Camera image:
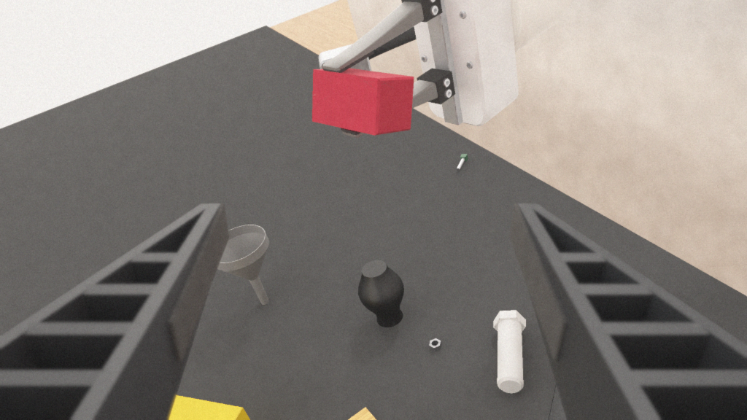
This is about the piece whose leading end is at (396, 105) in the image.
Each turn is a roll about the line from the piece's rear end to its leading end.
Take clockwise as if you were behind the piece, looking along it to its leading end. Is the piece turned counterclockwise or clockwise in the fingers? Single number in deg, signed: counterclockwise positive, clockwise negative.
24
